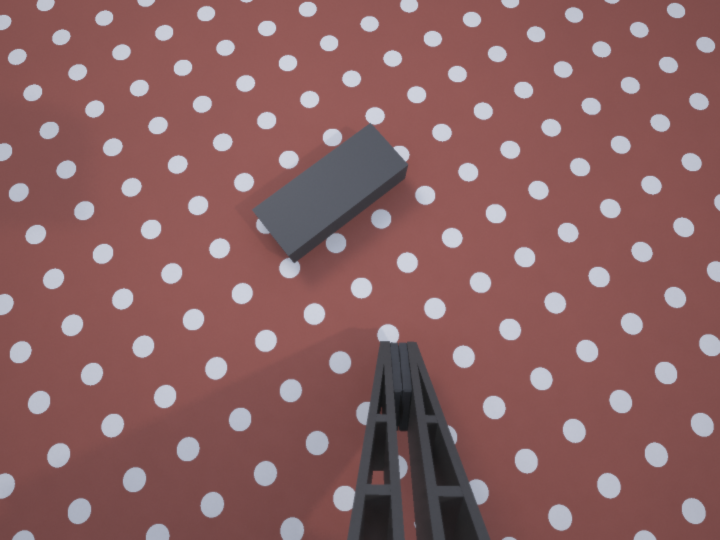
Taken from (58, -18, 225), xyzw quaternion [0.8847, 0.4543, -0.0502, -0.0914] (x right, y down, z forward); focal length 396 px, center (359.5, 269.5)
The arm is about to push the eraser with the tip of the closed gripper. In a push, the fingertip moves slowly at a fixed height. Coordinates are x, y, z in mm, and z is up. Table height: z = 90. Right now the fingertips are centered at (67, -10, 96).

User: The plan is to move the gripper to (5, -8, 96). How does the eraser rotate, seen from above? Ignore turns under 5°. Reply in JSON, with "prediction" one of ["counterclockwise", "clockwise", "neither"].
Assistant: {"prediction": "clockwise"}

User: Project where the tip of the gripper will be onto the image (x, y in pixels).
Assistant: (294, 209)

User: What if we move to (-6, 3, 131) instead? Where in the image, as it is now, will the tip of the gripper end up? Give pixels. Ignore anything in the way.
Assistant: (285, 106)
